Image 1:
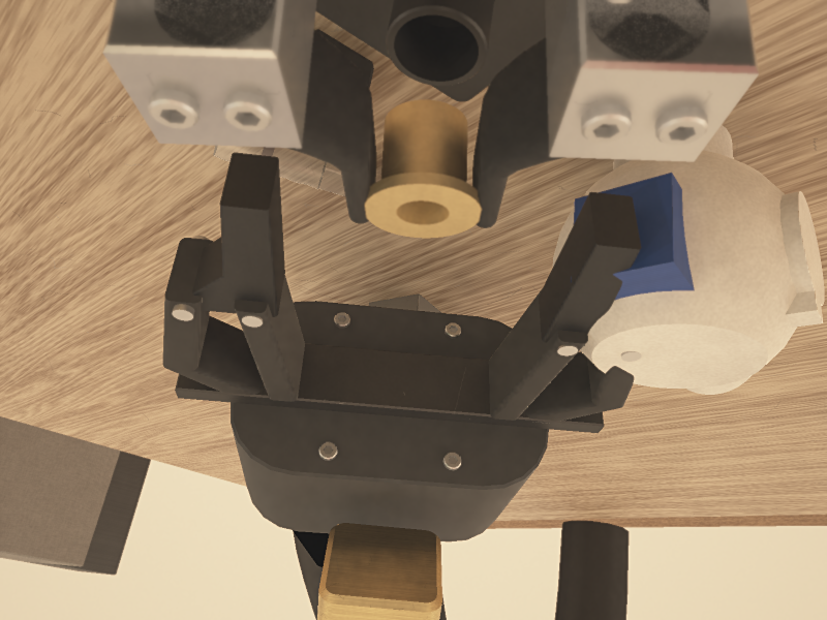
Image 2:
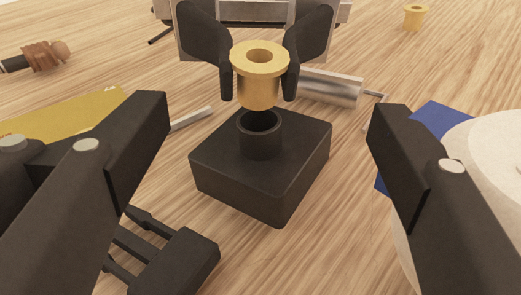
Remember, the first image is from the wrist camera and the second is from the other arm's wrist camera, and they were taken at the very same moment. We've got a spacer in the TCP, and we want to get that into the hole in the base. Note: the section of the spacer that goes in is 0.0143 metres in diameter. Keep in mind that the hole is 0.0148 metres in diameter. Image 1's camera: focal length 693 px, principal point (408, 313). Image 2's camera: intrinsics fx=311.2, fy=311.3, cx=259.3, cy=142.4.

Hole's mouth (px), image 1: (436, 50)
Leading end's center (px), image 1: (426, 125)
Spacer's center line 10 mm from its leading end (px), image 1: (424, 176)
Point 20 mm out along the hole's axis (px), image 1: (420, 140)
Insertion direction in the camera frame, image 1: [0.14, -0.89, 0.42]
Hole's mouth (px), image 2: (258, 119)
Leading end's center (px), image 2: (257, 97)
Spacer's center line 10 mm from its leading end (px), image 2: (258, 73)
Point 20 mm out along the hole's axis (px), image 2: (255, 73)
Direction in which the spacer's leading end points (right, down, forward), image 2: [-0.05, 0.68, 0.74]
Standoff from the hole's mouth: 13.0 mm
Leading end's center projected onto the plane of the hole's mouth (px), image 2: (259, 126)
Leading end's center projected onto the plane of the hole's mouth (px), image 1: (435, 68)

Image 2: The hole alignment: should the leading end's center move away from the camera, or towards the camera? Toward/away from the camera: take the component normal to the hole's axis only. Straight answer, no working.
Away

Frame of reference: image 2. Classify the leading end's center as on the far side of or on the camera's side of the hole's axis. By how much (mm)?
4.2 mm to the camera's side

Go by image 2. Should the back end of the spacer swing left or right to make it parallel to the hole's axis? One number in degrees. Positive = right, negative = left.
-6

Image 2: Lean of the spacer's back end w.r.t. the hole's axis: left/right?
Right

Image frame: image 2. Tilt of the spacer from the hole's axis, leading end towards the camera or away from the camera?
Away
